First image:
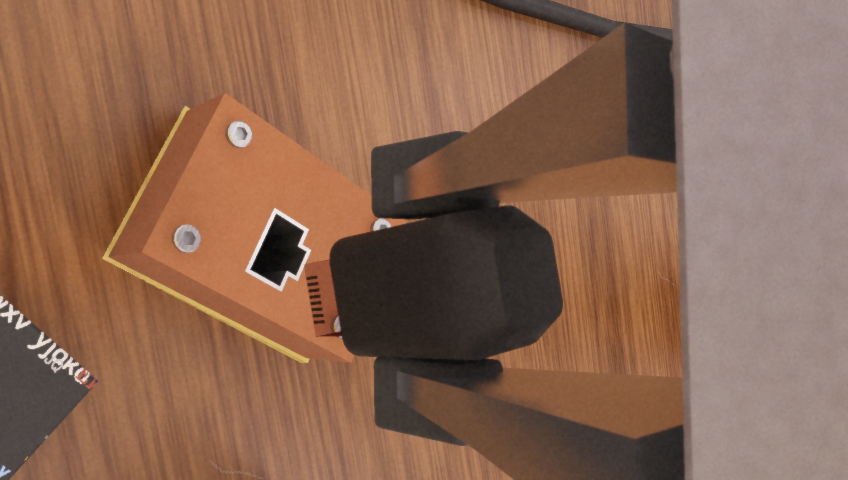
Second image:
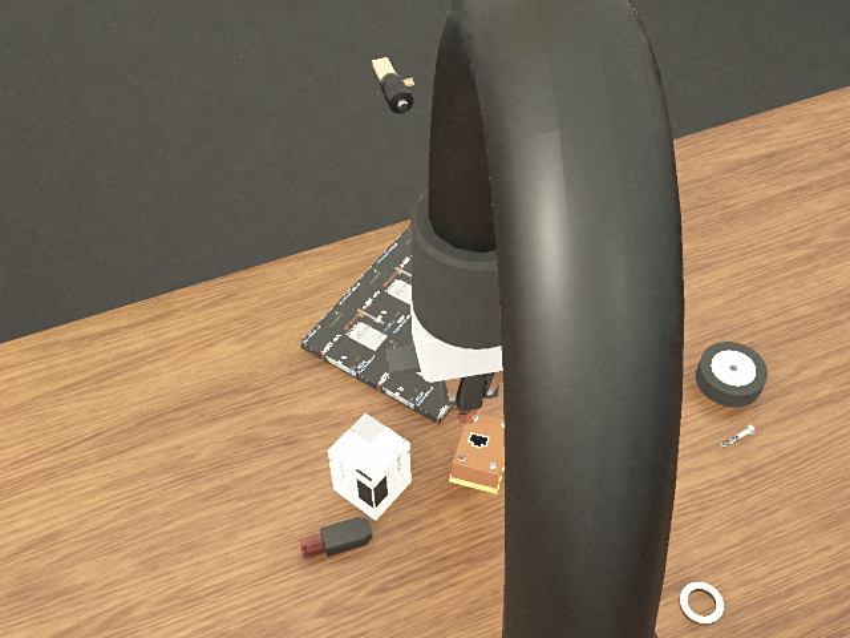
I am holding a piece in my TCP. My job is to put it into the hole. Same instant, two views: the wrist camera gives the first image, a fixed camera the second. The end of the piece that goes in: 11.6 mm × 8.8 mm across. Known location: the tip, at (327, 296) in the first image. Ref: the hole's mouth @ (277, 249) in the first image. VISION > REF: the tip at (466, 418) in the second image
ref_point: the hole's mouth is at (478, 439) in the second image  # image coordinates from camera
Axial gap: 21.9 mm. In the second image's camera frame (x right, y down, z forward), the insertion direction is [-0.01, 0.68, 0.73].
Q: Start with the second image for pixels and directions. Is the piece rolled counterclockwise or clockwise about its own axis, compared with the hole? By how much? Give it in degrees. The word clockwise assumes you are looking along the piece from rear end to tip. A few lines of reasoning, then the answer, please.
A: Across its tip, its midline runs from (458, 420) to (474, 416)
Matched to the hole, that would run from (458, 416) to (474, 420)
So it's rolled about 36° counterclockwise
So: 36 degrees counterclockwise

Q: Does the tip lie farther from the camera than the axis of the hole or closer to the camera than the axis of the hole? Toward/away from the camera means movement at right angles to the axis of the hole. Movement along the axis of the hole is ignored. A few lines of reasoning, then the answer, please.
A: The second image: tip at (466, 418), hole at (478, 439)
The first image: tip at (327, 296), hole at (277, 249)
Let g be the gap along the axis, d the offset away from the second image's camera, and s the offset to the right in the second image
s ≈ -9.5 mm
In the second image it looks 13.5 mm out along the axis: 0.59 g + 0.81 d + 0.01 s = 13.5
In the first image it looks 6.9 mm out along the axis: 0.49 g - 0.8 d + 0.33 s = 6.9
Solving: g = 21.9 mm, d = 0.9 mm
So: farther

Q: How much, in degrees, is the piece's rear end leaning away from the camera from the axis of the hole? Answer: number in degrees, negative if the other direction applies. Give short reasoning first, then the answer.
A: If it were straight, the piece would be seen about 37° from end-on
It's seen about 42° from end-on
Its rear end leans 42 - 37 = 5° farther from the camera, so its tip points closer to the camera
So: 5

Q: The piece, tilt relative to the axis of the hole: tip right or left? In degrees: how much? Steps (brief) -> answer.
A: Tip at (466, 418)
30 mm back along its center line: (469, 387)
If it were straight, that would be at (468, 390)
The difference has a component of 0.8 px right
At about 1.52 px/mm, that's 0.8 / 1.52 = 0.5 mm
Its rear end leans asin(0.5 / 30) = 1° that way, so its tip points left
So: 1 degree left

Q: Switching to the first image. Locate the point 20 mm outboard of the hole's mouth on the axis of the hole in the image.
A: (337, 243)

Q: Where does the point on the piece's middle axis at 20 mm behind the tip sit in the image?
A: (395, 290)

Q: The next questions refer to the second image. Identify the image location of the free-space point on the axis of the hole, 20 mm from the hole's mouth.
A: (480, 422)

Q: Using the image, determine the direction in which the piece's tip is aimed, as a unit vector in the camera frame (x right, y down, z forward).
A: [-0.04, 0.74, 0.67]

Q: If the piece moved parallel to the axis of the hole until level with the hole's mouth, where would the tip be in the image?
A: (465, 437)

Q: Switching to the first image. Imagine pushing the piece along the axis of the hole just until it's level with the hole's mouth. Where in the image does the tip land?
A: (261, 297)
